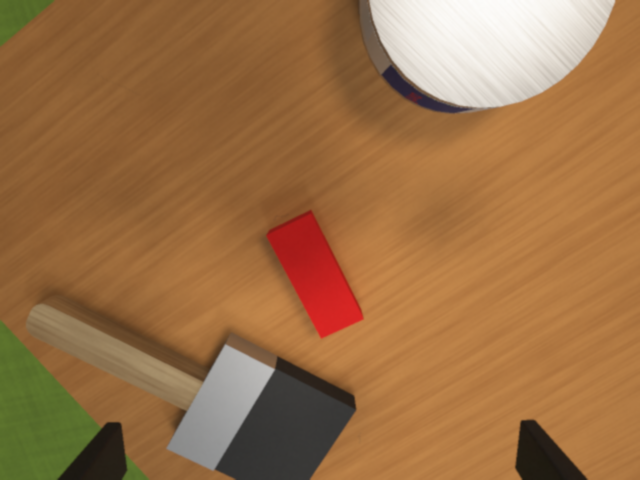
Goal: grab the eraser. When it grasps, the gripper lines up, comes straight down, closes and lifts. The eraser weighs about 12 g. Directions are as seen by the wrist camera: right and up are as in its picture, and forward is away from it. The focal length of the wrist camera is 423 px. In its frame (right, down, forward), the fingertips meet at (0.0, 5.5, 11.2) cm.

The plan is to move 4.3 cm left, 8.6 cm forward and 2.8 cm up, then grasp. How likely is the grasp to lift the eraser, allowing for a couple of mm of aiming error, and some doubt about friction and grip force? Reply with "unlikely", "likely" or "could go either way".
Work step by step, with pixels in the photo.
Open fingertips: (116, 298) and (339, 297)
Their height above the table: 0.7 cm
Way in: a finger hits the eraser at (341, 284).
Answer: unlikely

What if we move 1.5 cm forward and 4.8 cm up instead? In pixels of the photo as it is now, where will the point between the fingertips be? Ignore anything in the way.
(320, 262)

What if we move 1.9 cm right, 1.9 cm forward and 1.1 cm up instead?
(383, 381)

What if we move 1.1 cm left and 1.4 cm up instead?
(278, 392)
